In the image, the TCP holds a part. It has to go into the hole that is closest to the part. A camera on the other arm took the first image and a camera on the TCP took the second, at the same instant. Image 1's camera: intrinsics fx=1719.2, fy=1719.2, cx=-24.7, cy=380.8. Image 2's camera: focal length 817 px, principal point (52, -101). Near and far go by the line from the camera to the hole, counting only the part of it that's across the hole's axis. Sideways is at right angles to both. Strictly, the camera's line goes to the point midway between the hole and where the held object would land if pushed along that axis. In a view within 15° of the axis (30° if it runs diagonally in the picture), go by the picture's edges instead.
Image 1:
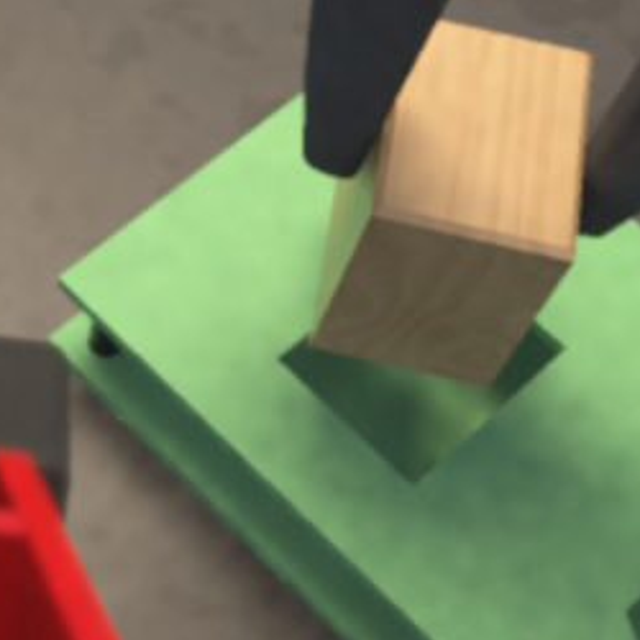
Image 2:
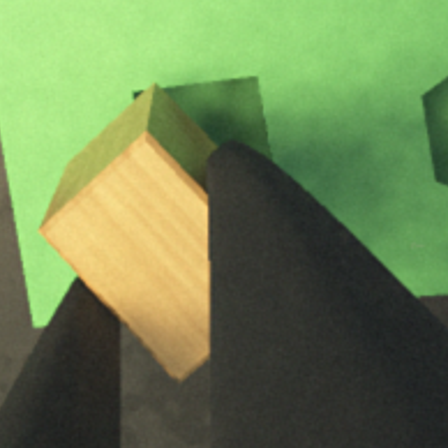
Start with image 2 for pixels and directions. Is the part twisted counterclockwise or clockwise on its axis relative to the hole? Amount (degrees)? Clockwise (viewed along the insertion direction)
35° counterclockwise
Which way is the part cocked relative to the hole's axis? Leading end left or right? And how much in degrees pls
0°
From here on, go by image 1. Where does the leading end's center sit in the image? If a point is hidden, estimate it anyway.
(408, 273)
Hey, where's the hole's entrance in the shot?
(422, 353)
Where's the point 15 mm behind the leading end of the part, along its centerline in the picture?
(446, 204)
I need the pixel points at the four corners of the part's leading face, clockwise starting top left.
(343, 169), (497, 204), (478, 383), (315, 345)
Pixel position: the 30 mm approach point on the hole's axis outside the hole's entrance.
(499, 223)
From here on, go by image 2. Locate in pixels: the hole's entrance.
(207, 163)
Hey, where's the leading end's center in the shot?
(168, 181)
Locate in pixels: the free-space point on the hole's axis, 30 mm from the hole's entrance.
(212, 236)
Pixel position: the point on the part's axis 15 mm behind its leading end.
(165, 216)
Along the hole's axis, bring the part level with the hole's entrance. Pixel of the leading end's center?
(169, 161)
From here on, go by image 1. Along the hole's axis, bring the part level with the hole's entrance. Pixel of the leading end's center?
(388, 312)
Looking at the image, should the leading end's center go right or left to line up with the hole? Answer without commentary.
right
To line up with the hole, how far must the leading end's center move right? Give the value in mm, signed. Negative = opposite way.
6.2
